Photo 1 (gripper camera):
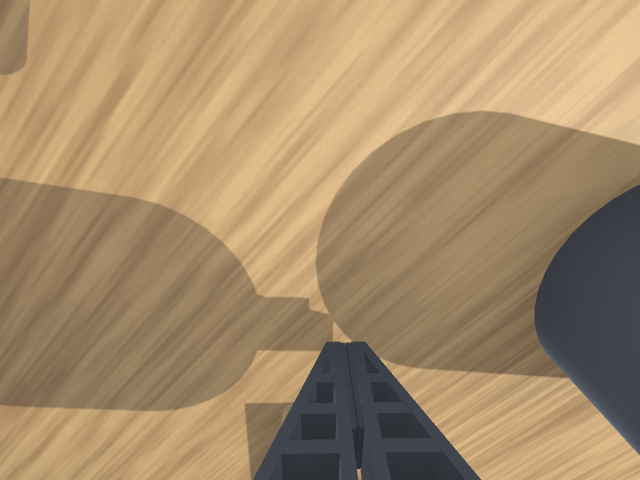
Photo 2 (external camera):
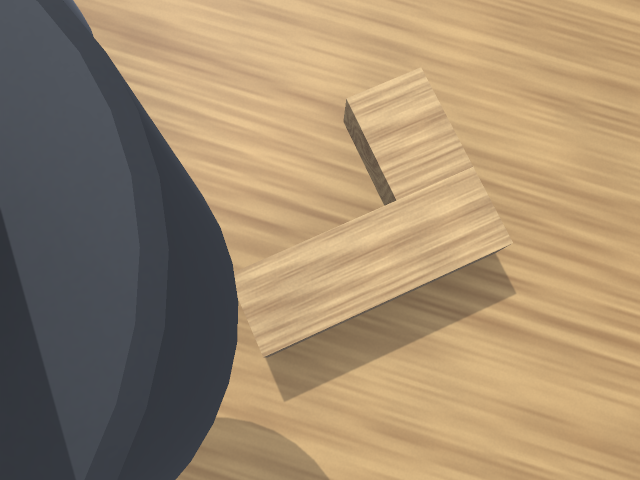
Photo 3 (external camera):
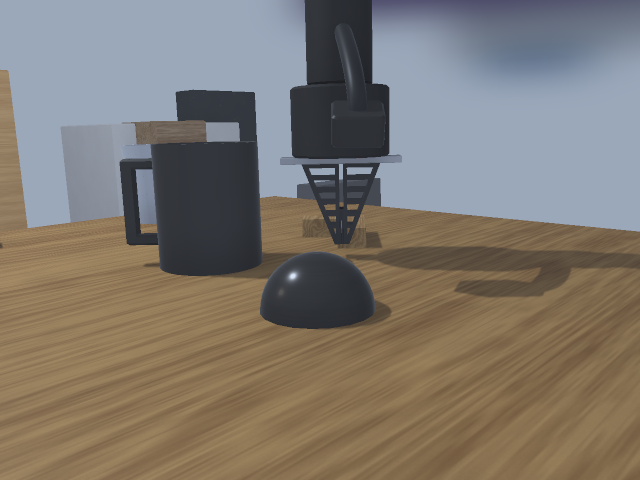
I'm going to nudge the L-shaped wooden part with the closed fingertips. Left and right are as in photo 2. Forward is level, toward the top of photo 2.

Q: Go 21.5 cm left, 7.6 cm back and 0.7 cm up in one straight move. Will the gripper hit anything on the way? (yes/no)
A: yes
